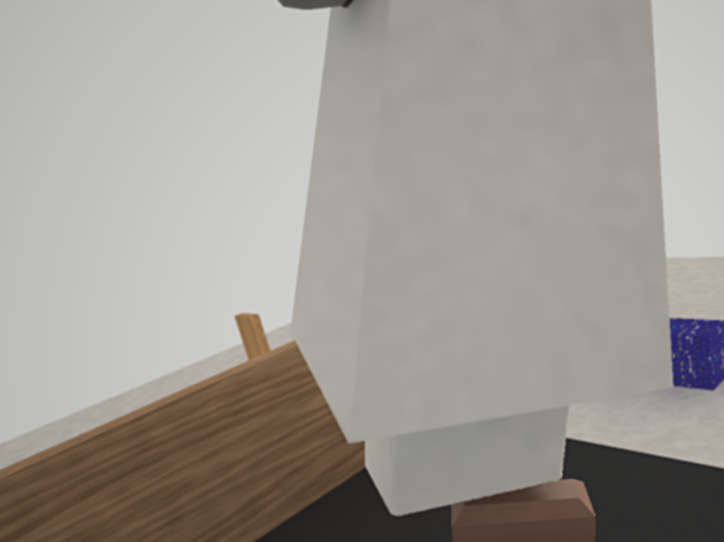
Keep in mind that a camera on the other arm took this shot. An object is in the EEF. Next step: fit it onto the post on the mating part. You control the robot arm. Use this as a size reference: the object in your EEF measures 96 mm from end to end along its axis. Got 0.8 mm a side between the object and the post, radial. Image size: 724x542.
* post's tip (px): [520, 492]
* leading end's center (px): [463, 472]
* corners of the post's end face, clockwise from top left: [463, 486], [572, 478], [579, 497], [464, 505]
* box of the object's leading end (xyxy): [363, 435, 564, 518]
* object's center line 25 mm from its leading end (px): [469, 310]
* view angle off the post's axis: 56 degrees
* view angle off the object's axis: 58 degrees
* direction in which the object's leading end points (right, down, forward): [-0.04, 0.93, 0.36]
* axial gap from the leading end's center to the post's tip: 4 mm
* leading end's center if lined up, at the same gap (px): [519, 470]
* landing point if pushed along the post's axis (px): [464, 494]
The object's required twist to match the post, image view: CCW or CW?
CW
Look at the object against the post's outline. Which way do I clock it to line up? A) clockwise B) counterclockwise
A
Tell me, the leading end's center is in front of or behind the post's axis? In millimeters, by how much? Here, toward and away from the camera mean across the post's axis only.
0 mm
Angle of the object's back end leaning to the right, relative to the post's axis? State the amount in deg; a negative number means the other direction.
5
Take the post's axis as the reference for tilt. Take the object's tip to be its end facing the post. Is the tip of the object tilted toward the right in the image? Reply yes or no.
no
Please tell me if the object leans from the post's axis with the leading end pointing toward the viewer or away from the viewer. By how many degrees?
0 degrees
